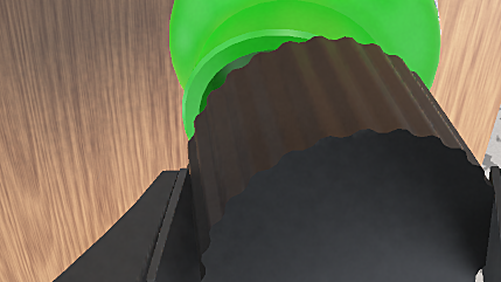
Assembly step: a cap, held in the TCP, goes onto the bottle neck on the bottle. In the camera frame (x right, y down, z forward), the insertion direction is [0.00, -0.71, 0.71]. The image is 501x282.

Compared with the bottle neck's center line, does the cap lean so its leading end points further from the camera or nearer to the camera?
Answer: Further

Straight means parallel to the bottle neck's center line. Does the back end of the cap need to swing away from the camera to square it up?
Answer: Yes
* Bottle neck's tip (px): (284, 125)
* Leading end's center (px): (315, 153)
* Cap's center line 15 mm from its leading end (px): (339, 217)
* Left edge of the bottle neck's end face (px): (185, 108)
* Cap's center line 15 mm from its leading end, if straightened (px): (304, 223)
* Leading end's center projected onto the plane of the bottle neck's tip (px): (319, 125)
